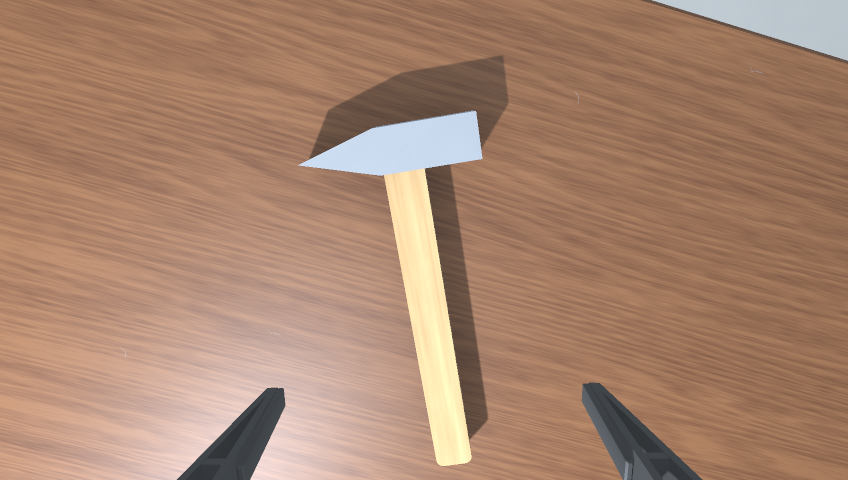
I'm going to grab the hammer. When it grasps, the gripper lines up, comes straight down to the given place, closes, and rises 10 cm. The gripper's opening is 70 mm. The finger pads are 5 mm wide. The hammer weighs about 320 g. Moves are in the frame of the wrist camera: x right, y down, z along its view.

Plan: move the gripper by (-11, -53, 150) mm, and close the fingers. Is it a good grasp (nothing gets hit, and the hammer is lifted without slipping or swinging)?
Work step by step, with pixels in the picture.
Open fingertips: (341, 209) and (473, 207)
Their height above the table: 5 mm
Way in: clear.
The fingers overlap it by 12 mm from their tips.
Width at the pads: 20 mm
Once gripped, the pads press on it about 5° from head-on.
Weight: about 320 g
Center of mass: (409, 167), 22 mm horizontally from the middle of where it's gripped
The pads can hold that.
Answer: Yes.
